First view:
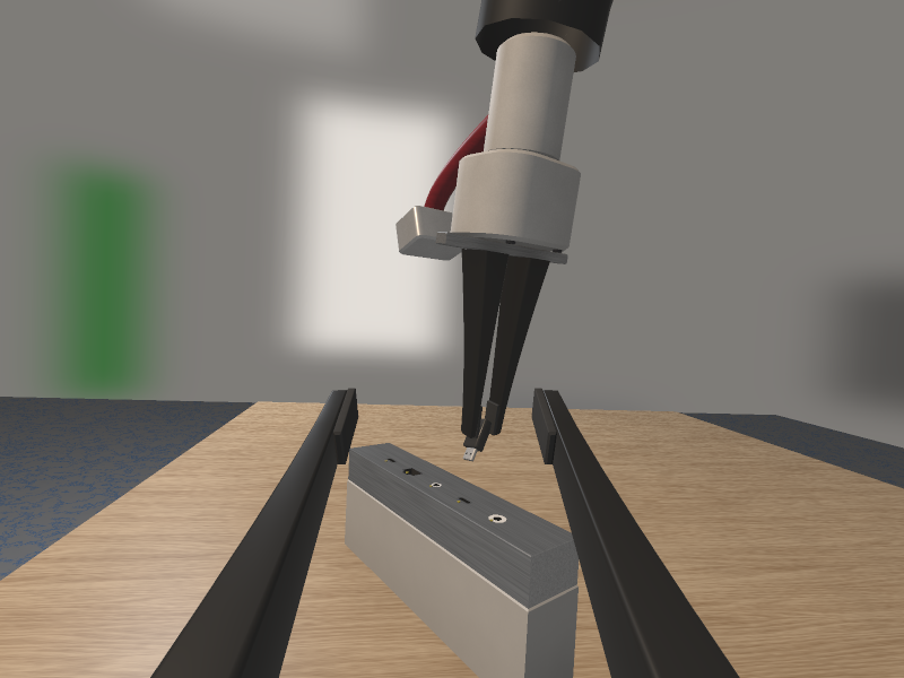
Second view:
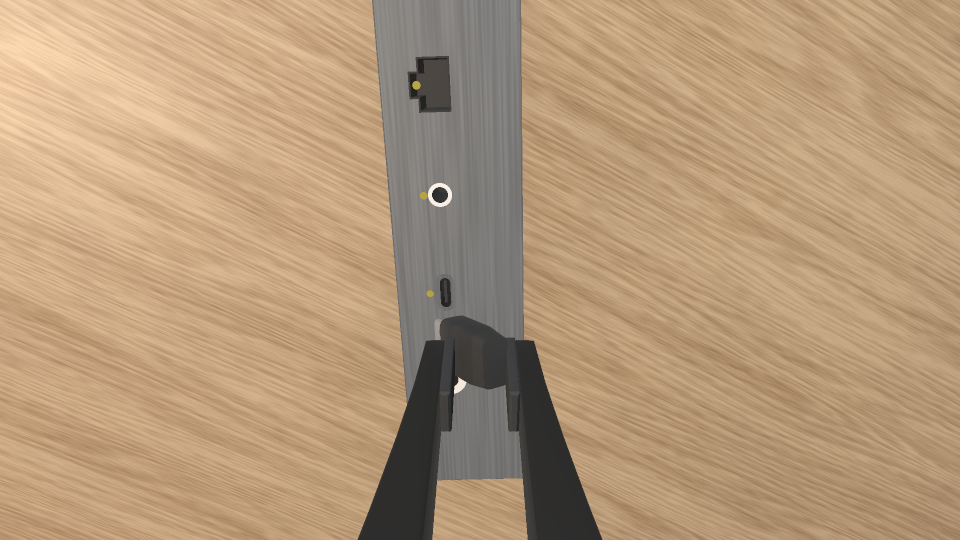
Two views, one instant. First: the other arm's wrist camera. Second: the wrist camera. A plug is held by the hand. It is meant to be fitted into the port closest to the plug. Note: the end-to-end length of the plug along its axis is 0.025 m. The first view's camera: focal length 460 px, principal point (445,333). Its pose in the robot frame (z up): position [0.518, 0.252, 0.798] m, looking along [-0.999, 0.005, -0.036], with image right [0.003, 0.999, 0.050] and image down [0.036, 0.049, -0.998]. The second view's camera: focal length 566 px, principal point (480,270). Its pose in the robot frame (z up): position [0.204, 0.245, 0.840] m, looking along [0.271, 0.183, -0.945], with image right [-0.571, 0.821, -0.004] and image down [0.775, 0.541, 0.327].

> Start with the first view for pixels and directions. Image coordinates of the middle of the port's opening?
(464,500)
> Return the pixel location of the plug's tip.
(467,460)
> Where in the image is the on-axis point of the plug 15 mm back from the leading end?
(477,435)
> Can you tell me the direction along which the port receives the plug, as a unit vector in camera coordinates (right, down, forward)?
[-0.05, 1.00, 0.04]
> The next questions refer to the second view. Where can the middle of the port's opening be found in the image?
(445,292)
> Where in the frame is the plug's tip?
(439,334)
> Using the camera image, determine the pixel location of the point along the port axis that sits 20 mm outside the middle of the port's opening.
(440,322)
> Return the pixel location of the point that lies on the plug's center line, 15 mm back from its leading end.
(471,350)
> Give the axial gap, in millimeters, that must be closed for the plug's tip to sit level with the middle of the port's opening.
24.0 mm
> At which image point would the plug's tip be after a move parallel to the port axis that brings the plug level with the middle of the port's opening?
(445,297)
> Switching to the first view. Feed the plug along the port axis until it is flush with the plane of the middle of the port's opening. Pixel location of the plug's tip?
(465,501)
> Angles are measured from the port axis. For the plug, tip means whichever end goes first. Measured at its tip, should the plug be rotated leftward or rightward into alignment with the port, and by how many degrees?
Rightward, 18.7°
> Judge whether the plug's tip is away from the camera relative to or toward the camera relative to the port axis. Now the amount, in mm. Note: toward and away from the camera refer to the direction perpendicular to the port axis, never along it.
toward, 1.2 mm
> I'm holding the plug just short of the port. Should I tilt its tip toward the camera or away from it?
Away from the camera.
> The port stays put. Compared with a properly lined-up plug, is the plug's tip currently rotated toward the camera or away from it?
The tip is rotated 27.9° toward the camera.
